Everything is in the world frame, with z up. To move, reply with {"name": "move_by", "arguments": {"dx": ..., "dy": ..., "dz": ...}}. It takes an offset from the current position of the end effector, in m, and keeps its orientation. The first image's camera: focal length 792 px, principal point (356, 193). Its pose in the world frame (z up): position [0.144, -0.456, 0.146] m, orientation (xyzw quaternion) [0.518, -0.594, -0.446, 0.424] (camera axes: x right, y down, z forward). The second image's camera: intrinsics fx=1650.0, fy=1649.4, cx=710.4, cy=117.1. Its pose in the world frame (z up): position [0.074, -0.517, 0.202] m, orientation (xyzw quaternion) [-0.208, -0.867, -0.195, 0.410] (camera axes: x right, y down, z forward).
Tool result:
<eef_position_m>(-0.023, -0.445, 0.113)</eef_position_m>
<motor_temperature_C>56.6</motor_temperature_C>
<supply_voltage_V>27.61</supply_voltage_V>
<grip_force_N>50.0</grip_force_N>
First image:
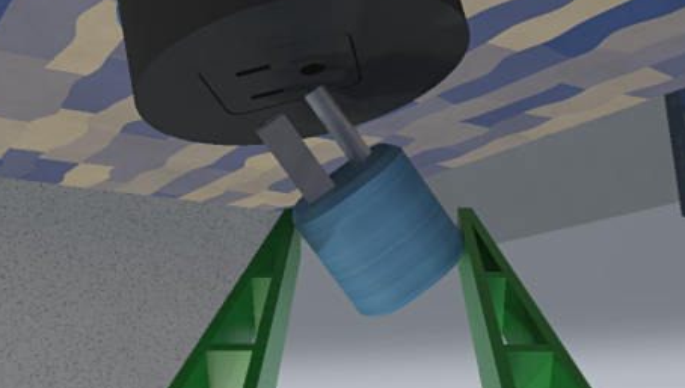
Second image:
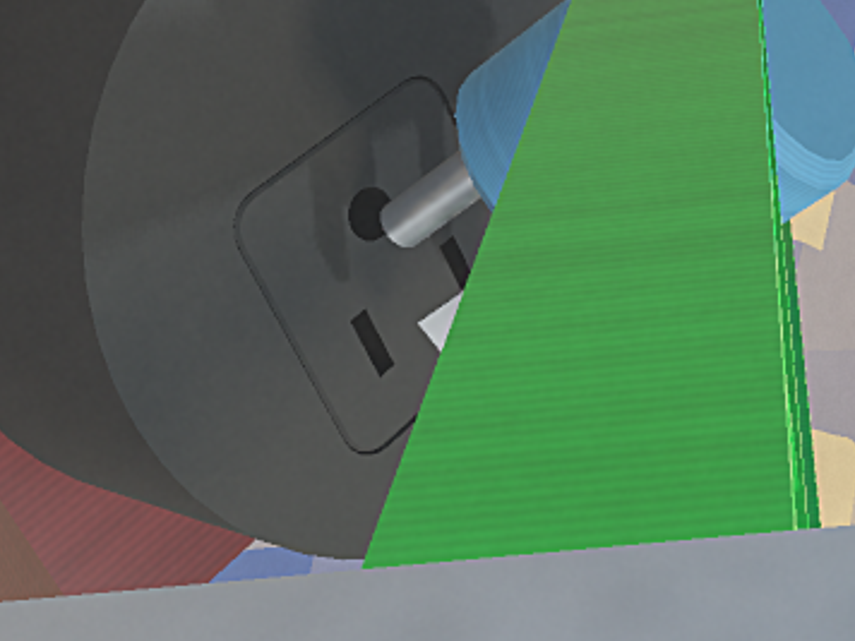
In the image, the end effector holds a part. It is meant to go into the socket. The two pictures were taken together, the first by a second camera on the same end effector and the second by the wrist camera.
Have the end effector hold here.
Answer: {"name": "move_by", "arguments": {"dx": 0.000, "dy": 0.000, "dz": 0.000}}
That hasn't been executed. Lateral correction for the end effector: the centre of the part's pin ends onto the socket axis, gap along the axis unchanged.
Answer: {"name": "move_by", "arguments": {"dx": -0.001, "dy": 0.000, "dz": 0.000}}
